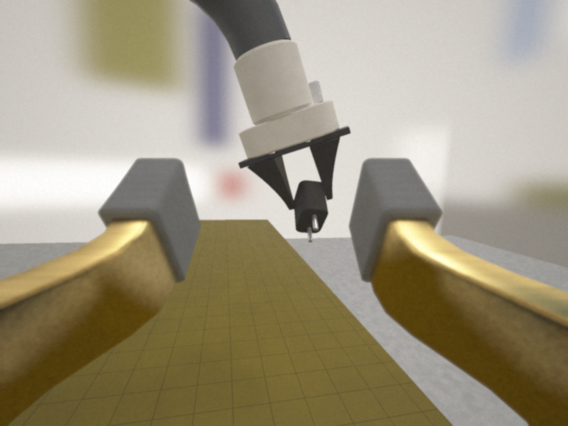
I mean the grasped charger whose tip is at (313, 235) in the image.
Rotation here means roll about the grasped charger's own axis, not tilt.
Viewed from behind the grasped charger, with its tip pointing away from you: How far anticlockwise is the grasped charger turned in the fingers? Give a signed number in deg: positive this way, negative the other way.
+31
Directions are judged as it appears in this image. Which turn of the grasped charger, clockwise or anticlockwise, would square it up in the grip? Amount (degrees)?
31° anticlockwise
